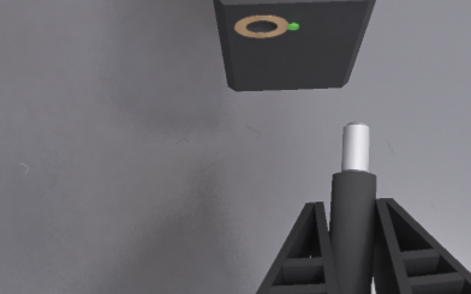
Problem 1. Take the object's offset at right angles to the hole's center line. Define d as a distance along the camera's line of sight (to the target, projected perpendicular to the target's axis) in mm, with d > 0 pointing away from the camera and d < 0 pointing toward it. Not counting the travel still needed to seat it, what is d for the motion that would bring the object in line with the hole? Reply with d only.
-22.8
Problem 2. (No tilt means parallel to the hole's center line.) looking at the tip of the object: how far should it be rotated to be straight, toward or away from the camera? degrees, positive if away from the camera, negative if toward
-3°
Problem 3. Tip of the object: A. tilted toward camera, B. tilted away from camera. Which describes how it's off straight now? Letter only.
B
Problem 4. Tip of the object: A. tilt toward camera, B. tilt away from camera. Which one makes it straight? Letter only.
A
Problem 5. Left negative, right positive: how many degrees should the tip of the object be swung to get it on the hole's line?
-6°
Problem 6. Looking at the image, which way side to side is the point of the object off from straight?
Right
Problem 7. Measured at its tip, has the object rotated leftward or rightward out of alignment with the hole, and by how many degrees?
Rightward, 6°
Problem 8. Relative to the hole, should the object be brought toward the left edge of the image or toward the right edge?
It should be brought toward the left edge.
